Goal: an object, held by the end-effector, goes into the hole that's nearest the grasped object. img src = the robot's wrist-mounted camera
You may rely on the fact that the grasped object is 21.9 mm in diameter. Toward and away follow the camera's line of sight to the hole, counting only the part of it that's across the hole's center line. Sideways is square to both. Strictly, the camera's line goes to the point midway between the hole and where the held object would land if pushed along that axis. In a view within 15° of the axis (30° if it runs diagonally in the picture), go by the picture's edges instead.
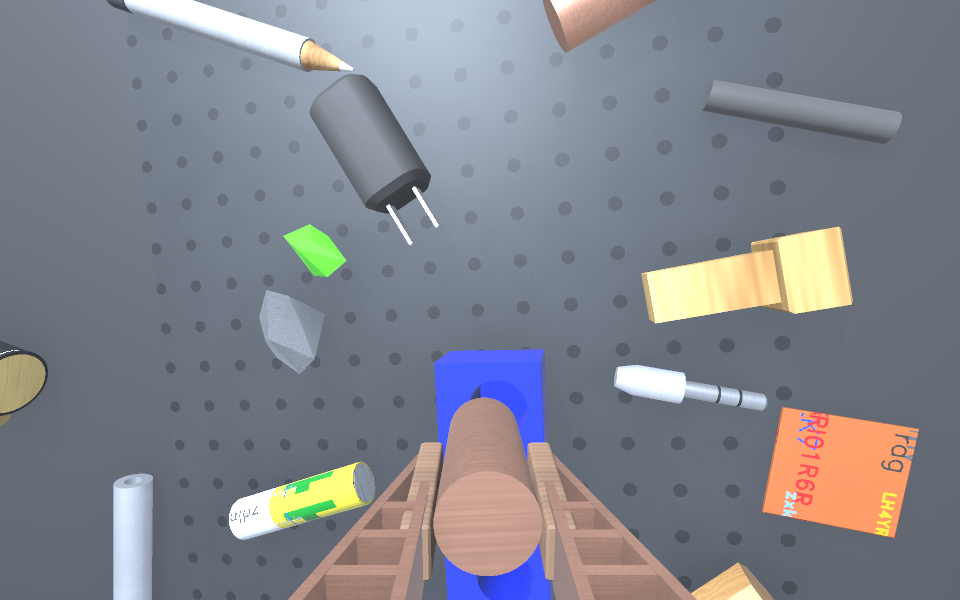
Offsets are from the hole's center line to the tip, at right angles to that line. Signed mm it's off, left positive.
0.9 mm
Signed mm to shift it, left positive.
-0.9 mm
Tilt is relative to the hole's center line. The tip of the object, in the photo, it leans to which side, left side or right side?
left
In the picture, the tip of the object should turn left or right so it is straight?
right
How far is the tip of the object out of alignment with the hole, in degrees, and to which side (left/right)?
10 degrees, left
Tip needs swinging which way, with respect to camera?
Toward the camera.
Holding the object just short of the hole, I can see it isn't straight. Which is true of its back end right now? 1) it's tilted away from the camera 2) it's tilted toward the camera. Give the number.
2
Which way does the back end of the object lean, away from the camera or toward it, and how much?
Toward the camera, 5 degrees.
